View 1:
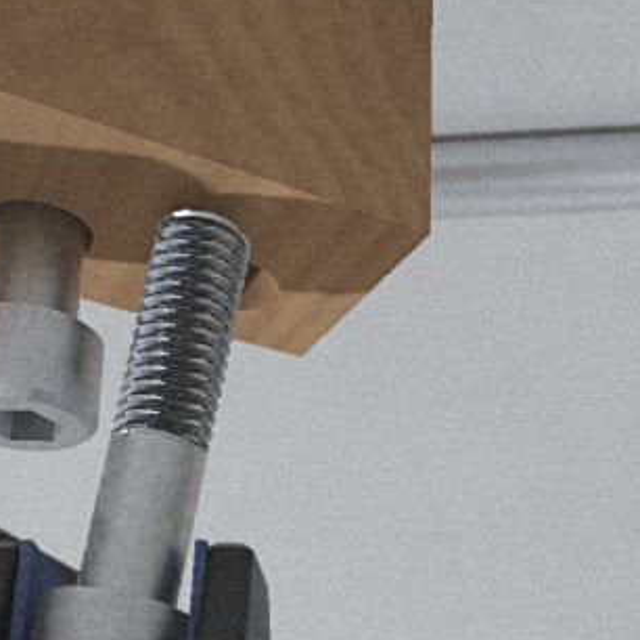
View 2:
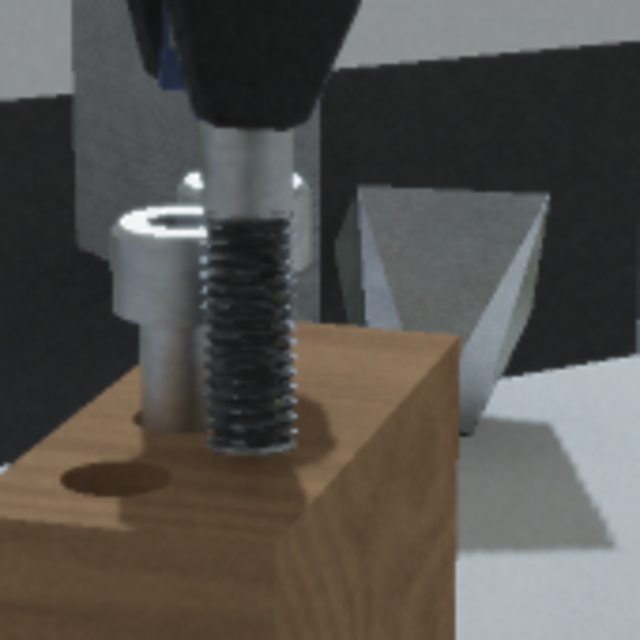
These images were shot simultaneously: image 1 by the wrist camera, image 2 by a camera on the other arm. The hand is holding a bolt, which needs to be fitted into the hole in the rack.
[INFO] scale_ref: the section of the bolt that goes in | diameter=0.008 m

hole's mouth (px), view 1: [229, 285]
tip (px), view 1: [205, 234]
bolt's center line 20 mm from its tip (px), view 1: [158, 451]
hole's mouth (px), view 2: [116, 478]
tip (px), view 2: [251, 447]
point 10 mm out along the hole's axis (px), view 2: [114, 363]
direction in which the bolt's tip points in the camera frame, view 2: [0.00, 0.99, 0.15]
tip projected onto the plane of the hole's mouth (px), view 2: [251, 467]
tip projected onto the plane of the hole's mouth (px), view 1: [206, 215]
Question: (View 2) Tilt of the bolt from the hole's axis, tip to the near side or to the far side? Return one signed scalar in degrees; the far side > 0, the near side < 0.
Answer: -8
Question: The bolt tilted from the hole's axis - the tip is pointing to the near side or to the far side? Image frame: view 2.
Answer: near side
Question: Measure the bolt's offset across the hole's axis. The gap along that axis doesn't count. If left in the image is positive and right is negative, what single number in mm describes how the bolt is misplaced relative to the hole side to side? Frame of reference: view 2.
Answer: -11 mm
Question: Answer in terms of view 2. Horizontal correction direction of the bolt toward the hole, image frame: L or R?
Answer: L
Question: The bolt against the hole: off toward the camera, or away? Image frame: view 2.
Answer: away
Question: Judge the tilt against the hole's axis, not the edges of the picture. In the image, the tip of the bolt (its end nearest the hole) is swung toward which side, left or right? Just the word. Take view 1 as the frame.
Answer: right
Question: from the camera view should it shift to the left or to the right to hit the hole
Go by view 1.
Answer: to the right
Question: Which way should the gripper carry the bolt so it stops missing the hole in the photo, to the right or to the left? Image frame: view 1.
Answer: It should carry it to the right.
